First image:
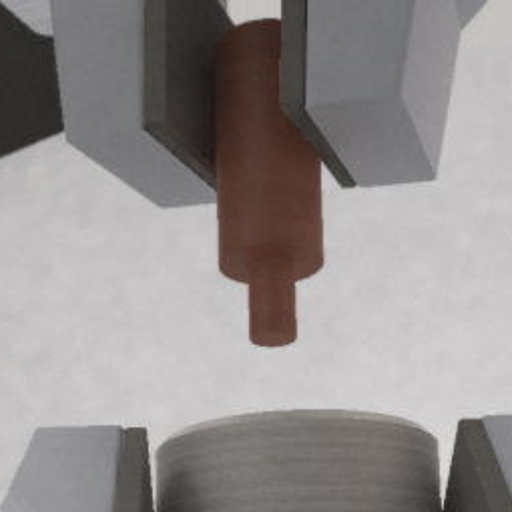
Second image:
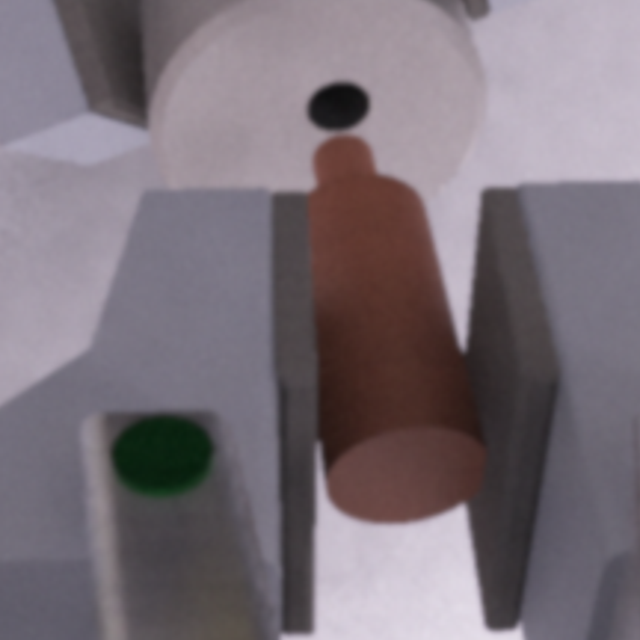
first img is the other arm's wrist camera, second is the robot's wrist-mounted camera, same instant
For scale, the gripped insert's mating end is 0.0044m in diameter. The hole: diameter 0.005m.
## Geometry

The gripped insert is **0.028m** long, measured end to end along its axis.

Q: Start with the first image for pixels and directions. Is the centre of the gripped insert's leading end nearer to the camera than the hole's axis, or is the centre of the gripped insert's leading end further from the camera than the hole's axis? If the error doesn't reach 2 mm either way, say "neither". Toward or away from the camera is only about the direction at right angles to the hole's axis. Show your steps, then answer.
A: The first image: tip at (273, 339), hole at (274, 439)
The second image: tip at (342, 156), hole at (338, 107)
Let g be the gap along the axis, d the offset away from the first image's camera, and s the offset to the right in the first image
s ≈ 0.2 mm
In the first image it looks 9.0 mm out along the axis: 0.97 g - 0.23 d = 9.0
In the second image it looks 3.4 mm out along the axis: 0.65 g + 0.75 d + 0.08 s = 3.4
Solving: g = 8.6 mm, d = -2.9 mm
Final answer: Nearer

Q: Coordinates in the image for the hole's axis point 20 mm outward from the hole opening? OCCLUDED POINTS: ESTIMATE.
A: (268, 233)

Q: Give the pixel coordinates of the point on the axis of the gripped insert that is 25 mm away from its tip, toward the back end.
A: (266, 82)

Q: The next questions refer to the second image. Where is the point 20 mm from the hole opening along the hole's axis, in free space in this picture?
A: (378, 300)

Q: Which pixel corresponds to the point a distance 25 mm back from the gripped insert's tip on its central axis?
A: (399, 437)

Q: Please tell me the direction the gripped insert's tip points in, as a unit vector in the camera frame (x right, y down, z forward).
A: [-0.11, -0.76, 0.64]

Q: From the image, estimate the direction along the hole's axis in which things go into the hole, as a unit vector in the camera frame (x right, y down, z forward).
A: [-0.11, -0.77, 0.63]

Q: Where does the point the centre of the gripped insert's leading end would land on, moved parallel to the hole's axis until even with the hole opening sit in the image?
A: (326, 80)

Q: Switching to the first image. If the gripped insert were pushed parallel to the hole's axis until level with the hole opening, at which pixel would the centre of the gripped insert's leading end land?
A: (275, 431)
